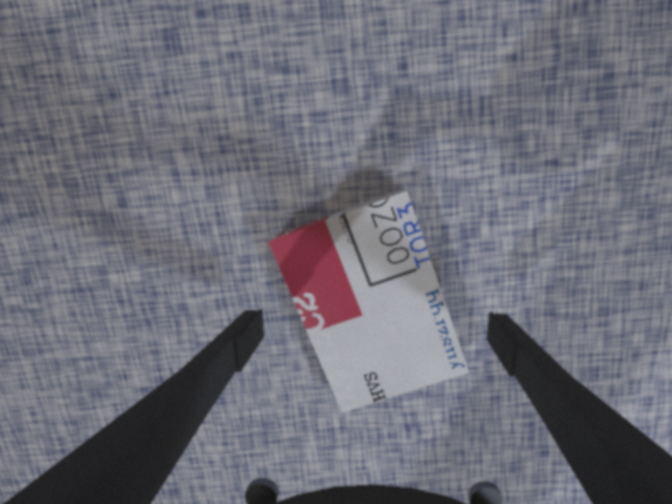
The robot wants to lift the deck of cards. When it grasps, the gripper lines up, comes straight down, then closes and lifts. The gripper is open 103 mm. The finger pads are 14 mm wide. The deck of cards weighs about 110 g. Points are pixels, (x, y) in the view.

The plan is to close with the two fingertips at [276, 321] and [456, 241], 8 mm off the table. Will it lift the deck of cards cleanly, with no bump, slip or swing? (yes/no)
yes
